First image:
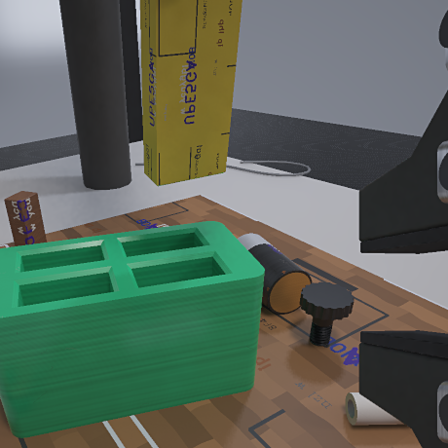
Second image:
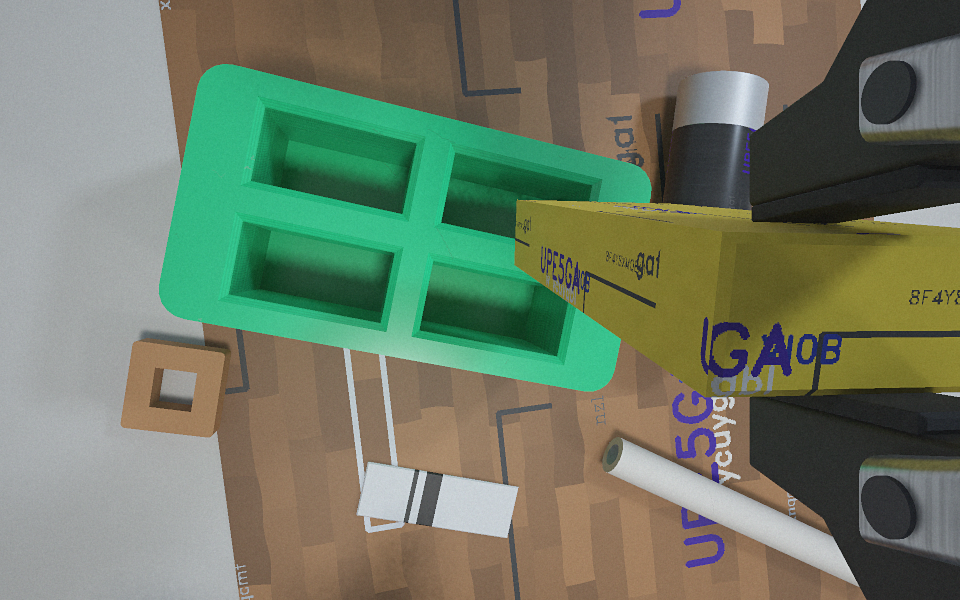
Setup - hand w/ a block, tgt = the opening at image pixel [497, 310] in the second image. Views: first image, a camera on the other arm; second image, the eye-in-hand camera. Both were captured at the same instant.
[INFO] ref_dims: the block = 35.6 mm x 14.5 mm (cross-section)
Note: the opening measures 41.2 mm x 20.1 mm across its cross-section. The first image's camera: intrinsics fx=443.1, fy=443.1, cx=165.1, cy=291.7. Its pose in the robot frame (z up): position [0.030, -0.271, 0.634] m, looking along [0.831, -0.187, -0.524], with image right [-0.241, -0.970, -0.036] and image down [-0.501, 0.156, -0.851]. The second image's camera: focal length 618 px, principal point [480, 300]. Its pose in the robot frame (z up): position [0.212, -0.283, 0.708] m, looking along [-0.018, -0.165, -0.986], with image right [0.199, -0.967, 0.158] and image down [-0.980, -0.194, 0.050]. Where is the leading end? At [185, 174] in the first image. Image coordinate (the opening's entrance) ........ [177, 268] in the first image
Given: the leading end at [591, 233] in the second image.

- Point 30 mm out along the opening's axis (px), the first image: [176, 207]
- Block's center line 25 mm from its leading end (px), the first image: [187, 120]
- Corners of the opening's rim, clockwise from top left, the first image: [130, 265], [212, 253], [227, 271], [138, 285]
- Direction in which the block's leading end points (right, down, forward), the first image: [-0.01, 0.77, 0.63]
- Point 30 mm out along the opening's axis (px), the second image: [521, 318]
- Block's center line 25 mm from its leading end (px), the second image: [632, 244]
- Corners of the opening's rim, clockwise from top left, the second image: [433, 260], [572, 289], [559, 357], [419, 331]
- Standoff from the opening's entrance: 37.1 mm
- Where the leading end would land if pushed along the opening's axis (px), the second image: [548, 240]
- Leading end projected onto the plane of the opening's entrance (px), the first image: [185, 245]
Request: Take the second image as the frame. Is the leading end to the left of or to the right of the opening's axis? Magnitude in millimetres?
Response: 14.7 mm right
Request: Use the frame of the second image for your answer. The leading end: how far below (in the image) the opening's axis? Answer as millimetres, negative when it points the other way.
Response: -19.8
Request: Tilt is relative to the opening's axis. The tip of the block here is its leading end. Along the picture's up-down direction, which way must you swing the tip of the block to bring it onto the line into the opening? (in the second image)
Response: Downward
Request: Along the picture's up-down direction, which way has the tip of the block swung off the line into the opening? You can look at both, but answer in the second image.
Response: Upward
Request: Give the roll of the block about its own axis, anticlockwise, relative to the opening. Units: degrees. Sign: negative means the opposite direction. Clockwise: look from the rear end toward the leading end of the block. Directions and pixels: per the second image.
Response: +11
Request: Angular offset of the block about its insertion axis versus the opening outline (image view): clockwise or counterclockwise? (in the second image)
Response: counterclockwise
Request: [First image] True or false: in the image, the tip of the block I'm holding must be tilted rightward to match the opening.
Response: True
